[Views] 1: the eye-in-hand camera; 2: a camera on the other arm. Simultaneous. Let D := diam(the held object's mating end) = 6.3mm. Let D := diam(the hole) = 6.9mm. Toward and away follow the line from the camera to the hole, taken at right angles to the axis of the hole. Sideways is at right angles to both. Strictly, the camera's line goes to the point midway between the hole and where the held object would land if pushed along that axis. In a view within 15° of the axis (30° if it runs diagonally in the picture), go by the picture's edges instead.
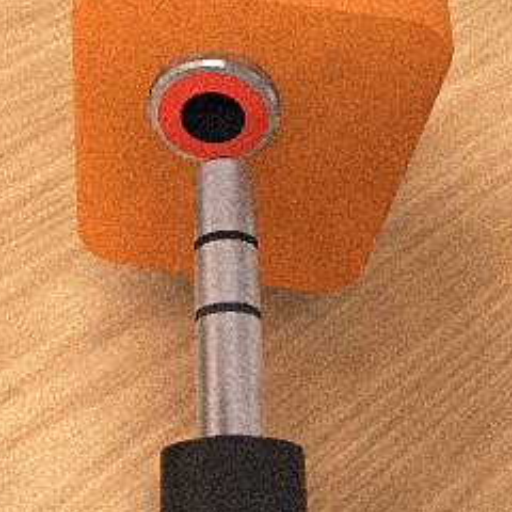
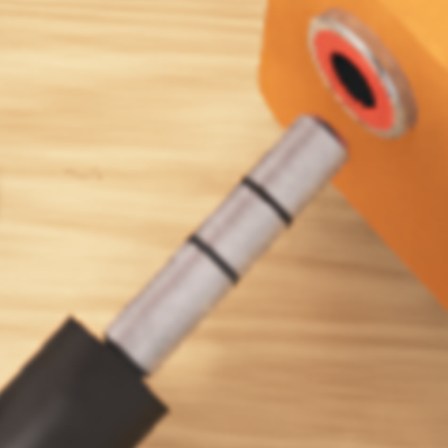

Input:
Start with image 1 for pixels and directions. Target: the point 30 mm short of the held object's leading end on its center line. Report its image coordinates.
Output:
[231, 453]
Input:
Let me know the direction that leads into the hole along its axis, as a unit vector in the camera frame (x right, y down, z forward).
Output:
[0.12, -0.81, 0.58]
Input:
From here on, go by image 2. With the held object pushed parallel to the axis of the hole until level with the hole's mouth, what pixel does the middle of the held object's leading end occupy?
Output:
[363, 106]
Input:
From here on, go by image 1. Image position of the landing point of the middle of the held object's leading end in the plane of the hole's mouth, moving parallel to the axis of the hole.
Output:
[227, 140]
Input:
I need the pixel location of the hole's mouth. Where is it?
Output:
[212, 118]
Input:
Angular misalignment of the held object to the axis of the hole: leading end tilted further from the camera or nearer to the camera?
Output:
Nearer
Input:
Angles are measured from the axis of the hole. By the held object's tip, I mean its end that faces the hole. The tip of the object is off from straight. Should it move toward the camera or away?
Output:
away
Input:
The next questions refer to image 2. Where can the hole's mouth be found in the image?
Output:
[353, 79]
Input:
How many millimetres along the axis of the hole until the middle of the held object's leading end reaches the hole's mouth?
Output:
4 mm
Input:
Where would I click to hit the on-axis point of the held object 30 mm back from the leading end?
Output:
[120, 361]
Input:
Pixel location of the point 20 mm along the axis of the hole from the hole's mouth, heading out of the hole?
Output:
[192, 195]
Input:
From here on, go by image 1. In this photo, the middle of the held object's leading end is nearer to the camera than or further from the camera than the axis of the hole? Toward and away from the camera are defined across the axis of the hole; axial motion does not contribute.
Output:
Further
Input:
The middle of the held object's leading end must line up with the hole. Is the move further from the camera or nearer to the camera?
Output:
Nearer
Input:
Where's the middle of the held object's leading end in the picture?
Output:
[223, 167]
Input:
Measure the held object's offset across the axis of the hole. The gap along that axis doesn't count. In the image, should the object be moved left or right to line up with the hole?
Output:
Left
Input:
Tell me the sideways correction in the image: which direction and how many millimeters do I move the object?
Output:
Left, 2 mm
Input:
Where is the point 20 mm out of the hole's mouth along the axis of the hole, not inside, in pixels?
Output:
[192, 266]
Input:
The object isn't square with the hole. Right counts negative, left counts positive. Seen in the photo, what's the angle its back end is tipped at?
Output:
-7°
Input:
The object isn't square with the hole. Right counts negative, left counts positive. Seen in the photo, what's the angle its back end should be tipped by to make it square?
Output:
7°
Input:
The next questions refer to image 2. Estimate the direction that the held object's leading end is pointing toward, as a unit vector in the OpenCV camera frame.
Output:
[0.69, -0.70, 0.19]
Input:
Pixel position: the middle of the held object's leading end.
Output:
[331, 130]
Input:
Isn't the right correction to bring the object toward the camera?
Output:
Yes
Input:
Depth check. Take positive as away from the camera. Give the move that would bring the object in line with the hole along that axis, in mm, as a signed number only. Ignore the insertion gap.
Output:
-2
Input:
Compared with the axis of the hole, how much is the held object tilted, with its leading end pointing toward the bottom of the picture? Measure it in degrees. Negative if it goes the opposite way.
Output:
-11
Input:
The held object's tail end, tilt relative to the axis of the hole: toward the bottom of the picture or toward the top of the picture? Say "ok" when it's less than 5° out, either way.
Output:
Down
